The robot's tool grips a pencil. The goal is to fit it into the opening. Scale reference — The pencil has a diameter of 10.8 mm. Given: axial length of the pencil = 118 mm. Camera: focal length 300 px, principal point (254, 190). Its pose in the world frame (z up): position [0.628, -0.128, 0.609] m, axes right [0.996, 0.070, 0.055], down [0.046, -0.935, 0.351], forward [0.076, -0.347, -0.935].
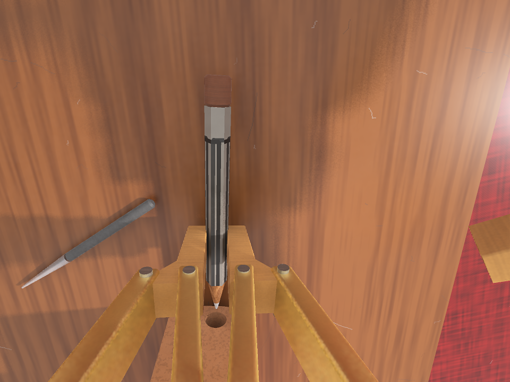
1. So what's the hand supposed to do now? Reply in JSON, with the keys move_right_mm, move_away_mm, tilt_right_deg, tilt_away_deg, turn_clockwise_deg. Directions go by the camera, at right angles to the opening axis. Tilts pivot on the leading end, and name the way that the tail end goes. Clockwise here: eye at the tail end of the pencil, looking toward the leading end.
{"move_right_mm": 0.0, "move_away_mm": -0.1, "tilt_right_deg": 2, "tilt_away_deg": 1, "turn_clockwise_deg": 0}
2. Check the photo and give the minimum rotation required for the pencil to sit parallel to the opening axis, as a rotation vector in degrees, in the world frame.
[-1, 0, -2]
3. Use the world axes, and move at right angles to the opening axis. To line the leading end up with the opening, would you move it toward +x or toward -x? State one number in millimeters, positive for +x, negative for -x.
0.0
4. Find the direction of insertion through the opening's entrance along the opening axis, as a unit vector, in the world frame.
[-0.01, -1.00, 0.00]
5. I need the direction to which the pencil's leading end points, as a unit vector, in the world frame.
[0.02, -1.00, -0.03]
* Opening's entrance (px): (215, 319)
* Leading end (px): (216, 308)
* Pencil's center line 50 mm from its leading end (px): (216, 226)
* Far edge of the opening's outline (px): (216, 312)
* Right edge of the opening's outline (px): (226, 319)
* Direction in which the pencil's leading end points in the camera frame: [-0.05, 0.93, 0.37]
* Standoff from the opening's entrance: 7.8 mm
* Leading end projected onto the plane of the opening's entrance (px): (215, 319)
